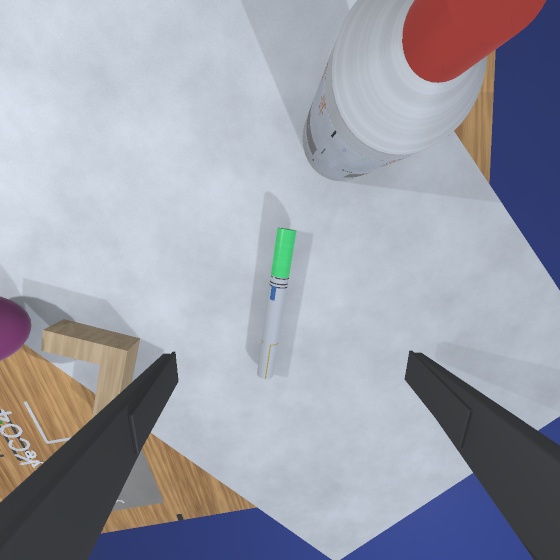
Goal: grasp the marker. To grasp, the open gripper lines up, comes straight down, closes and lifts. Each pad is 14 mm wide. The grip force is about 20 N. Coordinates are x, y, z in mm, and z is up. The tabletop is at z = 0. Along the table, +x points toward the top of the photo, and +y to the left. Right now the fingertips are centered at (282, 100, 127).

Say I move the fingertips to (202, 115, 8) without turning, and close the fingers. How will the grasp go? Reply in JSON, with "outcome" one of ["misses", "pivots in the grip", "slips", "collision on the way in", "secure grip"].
{"outcome": "secure grip"}

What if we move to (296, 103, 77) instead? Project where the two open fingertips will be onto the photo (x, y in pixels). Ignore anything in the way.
(199, 295) and (360, 296)

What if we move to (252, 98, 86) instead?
(210, 369) and (368, 368)

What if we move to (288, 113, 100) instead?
(169, 325) and (356, 325)

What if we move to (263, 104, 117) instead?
(181, 388) and (381, 386)
